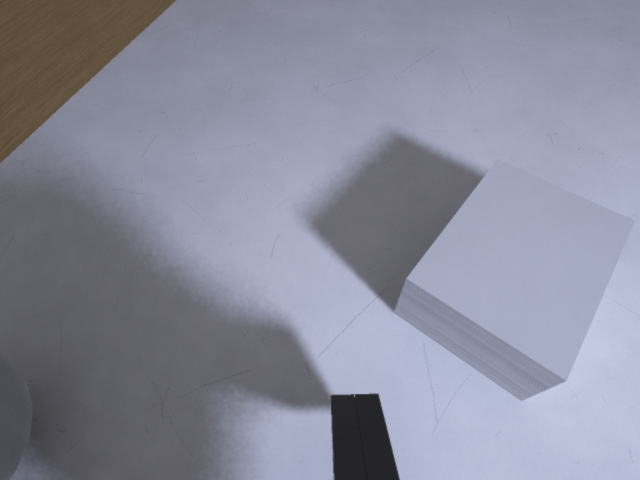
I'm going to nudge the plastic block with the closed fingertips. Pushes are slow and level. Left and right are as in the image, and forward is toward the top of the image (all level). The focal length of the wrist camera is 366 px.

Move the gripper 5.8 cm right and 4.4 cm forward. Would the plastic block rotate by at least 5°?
No.
